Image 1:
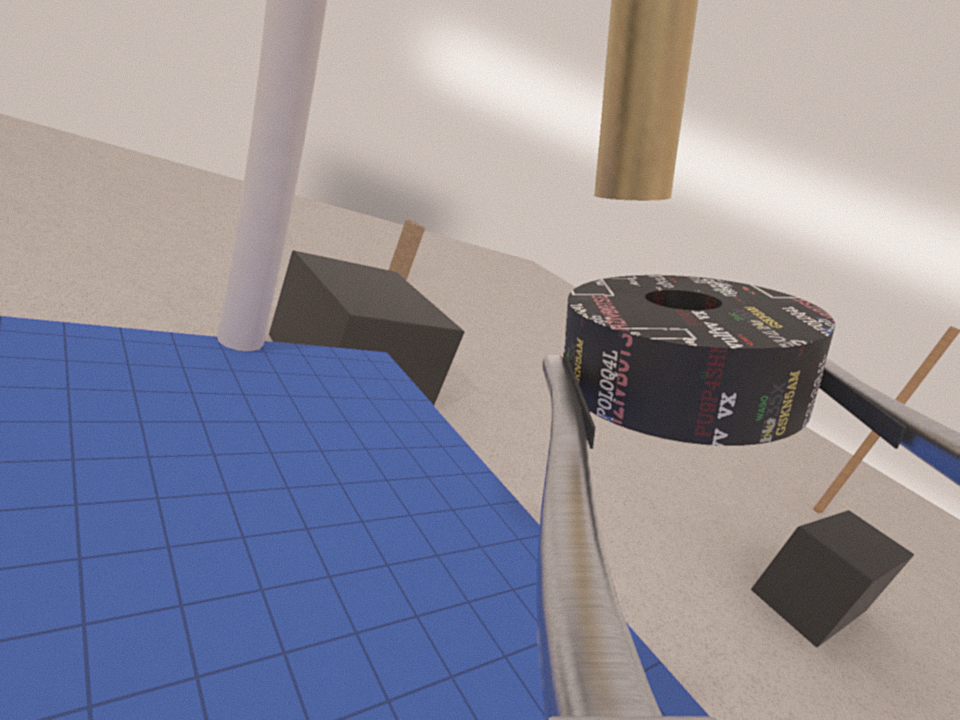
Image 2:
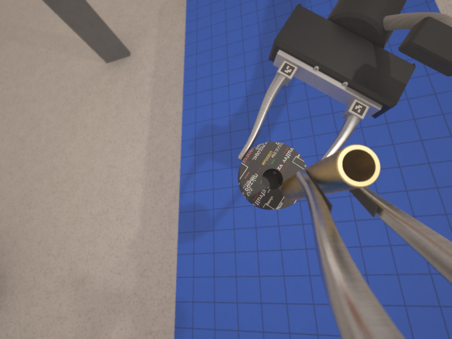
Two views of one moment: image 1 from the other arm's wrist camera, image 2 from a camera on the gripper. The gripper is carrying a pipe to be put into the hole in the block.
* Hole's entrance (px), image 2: (272, 178)
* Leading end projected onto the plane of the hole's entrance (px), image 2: (284, 191)
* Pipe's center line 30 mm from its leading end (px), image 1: (646, 66)
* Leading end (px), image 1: (632, 196)
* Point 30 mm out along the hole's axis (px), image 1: (700, 183)
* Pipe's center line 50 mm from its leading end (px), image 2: (313, 181)
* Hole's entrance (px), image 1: (682, 299)
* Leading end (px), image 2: (292, 188)
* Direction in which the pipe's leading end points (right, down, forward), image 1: [0.00, 0.92, 0.38]
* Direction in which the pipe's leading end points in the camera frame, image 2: [0.00, 0.17, 0.99]
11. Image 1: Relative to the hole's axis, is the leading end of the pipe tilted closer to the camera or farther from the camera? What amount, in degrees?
0.0°
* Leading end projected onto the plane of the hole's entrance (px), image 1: (621, 295)
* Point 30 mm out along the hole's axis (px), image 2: (279, 174)
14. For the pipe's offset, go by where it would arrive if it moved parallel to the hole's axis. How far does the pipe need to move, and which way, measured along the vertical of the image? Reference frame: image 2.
11.8 mm toward the top
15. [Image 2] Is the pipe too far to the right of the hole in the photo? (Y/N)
Y
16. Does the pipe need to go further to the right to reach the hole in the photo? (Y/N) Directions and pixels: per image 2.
N
